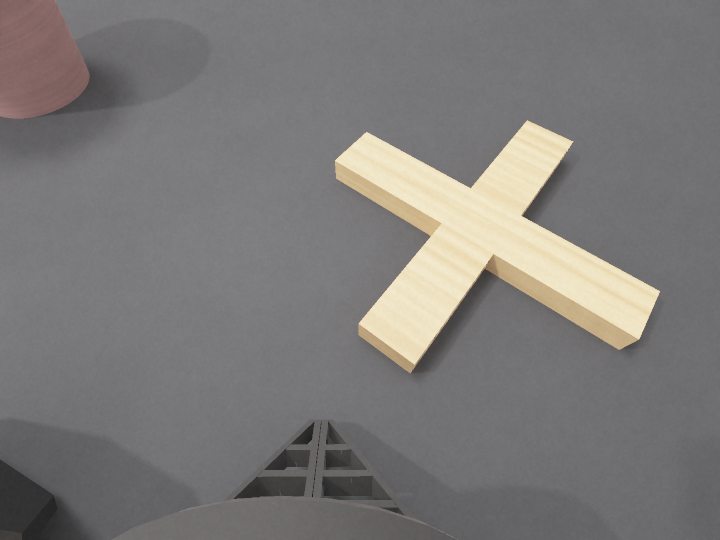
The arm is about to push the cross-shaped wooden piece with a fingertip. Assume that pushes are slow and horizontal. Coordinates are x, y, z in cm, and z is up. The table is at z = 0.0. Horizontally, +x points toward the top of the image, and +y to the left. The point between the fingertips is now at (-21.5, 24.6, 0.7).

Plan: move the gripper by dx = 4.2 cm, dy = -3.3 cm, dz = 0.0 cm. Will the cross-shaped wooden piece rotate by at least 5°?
No.
